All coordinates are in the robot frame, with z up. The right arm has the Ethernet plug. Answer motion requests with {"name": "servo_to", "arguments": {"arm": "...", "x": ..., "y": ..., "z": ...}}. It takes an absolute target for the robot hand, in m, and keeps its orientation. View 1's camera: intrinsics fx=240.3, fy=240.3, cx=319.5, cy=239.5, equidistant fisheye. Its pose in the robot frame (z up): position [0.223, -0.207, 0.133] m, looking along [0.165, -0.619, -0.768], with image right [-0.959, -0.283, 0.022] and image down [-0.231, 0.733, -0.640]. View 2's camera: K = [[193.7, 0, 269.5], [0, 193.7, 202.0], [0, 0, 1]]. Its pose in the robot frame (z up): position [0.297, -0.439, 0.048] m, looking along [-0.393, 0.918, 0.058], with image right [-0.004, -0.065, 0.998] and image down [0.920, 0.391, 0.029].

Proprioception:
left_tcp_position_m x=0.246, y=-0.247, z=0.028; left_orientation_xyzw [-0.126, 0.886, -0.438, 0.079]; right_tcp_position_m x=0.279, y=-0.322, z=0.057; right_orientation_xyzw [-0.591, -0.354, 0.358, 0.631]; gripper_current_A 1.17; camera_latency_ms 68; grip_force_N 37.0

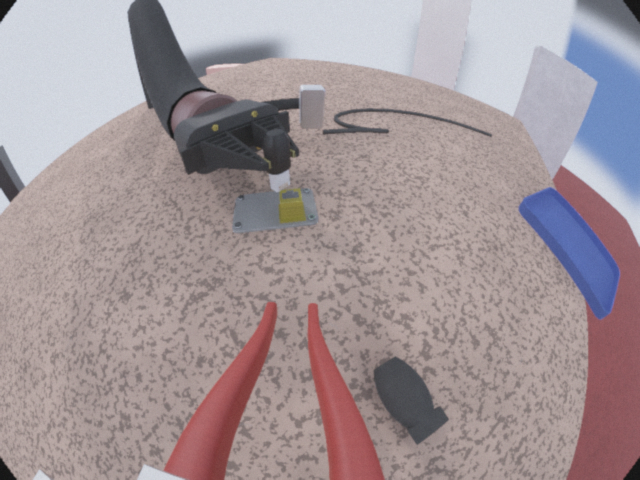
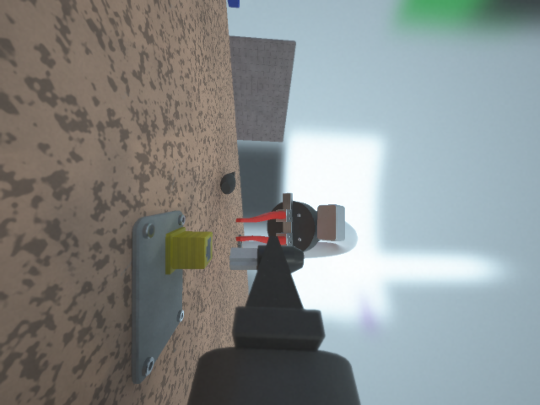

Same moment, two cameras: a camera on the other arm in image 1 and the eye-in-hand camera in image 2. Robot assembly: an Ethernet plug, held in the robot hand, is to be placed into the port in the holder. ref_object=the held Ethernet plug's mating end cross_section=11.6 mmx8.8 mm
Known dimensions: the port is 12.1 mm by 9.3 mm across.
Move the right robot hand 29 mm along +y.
{"name": "servo_to", "arguments": {"arm": "right", "x": 0.279, "y": -0.293, "z": 0.057}}
